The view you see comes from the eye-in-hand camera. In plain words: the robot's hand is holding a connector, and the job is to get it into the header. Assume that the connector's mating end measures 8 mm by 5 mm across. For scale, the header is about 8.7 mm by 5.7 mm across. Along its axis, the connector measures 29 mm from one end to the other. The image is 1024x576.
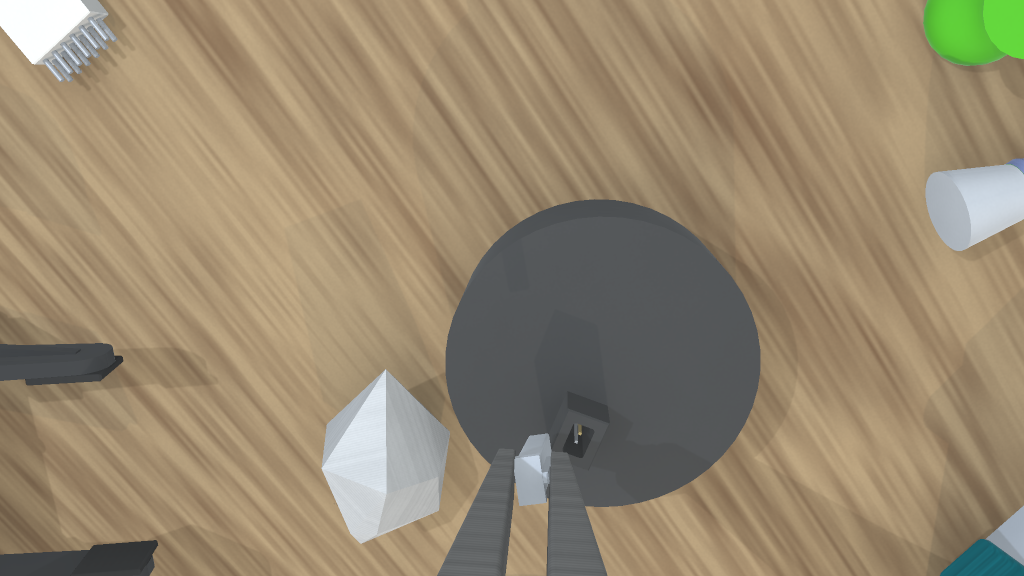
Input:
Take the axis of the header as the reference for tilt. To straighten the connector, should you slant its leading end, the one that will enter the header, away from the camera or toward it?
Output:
toward

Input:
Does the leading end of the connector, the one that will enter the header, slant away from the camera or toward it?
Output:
away

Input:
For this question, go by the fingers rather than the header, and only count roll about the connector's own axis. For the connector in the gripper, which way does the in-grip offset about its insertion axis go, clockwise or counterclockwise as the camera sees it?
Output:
counterclockwise

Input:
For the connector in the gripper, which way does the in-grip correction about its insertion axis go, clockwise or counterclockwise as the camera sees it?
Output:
clockwise

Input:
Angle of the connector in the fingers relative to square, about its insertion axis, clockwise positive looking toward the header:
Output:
-12°

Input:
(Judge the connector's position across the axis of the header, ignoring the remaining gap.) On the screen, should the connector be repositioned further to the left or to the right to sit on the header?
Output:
It should be repositioned further to the right.

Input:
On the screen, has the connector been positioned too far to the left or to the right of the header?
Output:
It has been positioned too far to the left.

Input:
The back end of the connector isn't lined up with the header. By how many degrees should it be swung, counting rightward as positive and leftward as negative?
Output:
+3°

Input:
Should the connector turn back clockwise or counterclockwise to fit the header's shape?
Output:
clockwise

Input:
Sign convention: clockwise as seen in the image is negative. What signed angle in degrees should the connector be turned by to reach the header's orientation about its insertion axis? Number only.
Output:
-31

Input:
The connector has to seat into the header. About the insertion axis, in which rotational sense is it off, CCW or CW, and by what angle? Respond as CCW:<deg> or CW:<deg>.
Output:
CCW:31
